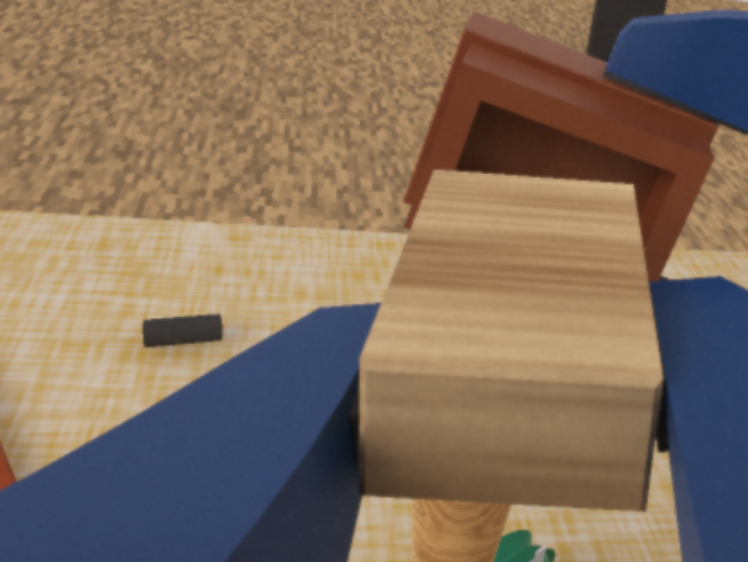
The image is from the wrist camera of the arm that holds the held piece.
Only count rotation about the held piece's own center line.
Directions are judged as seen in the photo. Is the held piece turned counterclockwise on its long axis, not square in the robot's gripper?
No

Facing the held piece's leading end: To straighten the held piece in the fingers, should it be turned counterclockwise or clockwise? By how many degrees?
9° clockwise
